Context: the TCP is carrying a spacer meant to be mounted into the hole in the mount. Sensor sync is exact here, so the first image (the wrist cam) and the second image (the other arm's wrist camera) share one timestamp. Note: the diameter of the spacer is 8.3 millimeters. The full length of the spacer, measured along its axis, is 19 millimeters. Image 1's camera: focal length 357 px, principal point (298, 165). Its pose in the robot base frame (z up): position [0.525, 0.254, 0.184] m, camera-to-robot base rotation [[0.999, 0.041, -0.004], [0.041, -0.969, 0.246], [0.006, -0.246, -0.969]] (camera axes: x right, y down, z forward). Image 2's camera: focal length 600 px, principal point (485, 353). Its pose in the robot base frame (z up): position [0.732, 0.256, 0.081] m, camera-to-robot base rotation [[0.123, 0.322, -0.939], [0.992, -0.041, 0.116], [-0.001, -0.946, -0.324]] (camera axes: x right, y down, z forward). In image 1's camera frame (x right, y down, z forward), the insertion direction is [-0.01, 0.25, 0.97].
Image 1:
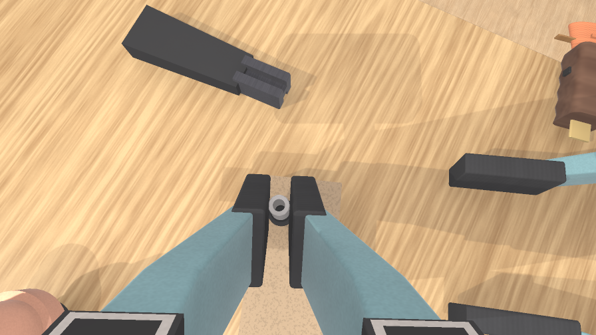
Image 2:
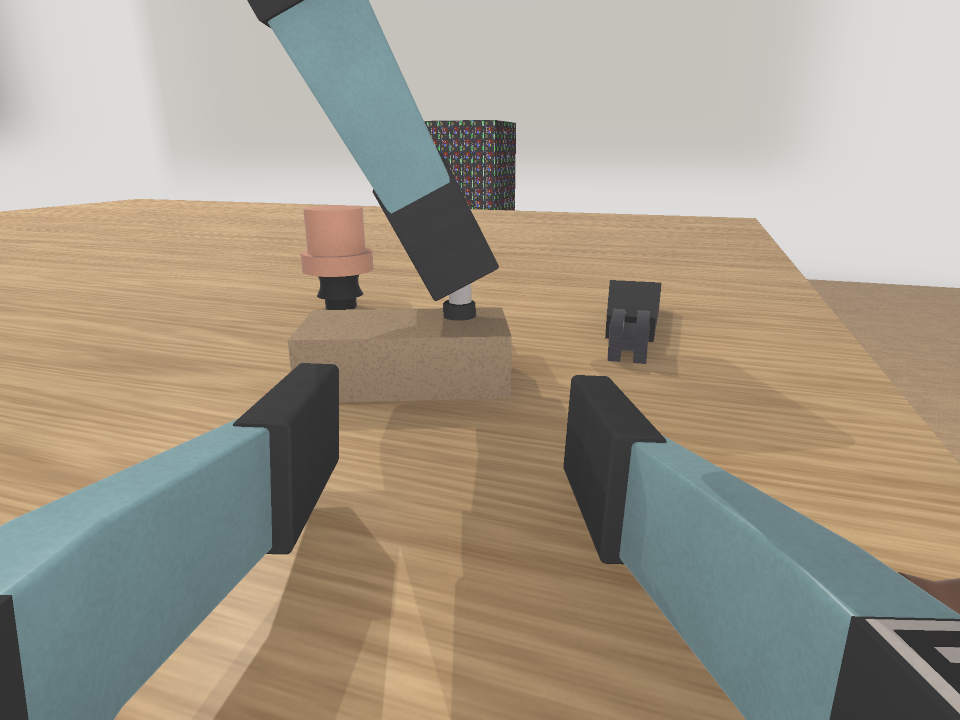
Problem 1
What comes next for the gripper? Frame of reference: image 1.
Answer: It's lined up and straight, so guide it straight in.
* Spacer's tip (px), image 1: (280, 210)
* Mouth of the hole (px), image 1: (280, 211)
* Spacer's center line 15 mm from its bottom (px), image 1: (279, 206)
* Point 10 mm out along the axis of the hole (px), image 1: (279, 208)
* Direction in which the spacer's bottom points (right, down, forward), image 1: [-0.01, 0.23, 0.97]
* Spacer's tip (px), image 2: (460, 301)
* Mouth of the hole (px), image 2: (459, 302)
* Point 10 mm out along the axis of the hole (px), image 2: (458, 275)
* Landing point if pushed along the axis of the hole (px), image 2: (460, 302)
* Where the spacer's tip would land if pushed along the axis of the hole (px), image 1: (280, 210)
